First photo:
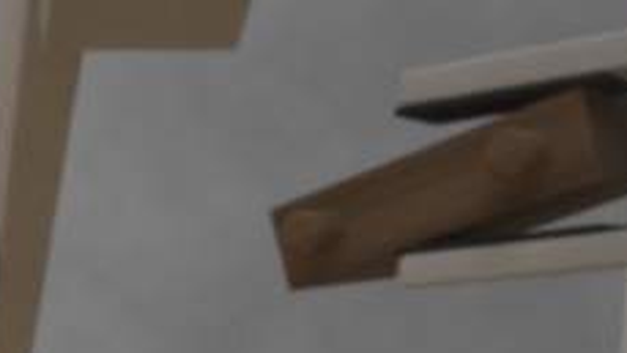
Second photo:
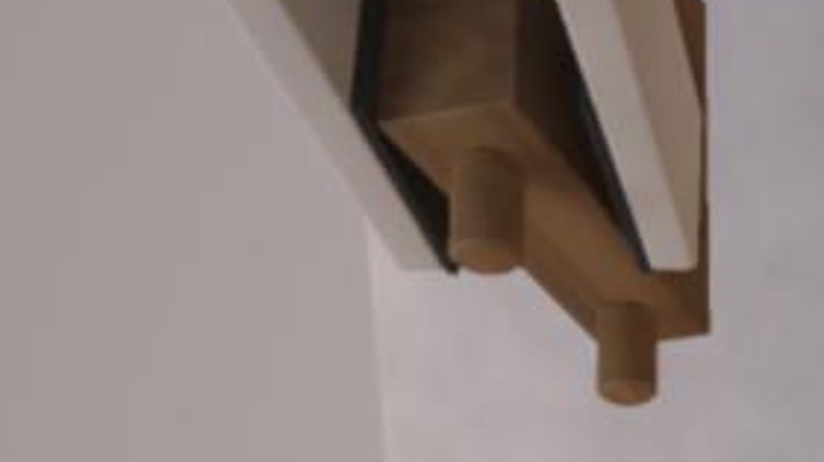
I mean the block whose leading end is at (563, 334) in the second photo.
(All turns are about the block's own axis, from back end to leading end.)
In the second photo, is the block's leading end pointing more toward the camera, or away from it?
Toward

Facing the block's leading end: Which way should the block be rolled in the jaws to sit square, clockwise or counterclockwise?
Clockwise

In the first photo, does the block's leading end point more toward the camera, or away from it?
Toward

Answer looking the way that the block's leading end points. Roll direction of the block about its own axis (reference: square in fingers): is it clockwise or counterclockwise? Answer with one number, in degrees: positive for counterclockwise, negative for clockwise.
-13

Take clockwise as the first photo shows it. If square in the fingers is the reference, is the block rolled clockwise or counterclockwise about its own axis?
Counterclockwise
